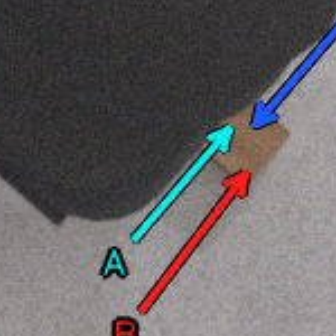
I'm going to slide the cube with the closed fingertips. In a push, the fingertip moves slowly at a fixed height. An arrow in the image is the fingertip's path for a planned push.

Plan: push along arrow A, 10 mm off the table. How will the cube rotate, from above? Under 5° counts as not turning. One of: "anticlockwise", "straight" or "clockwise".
clockwise
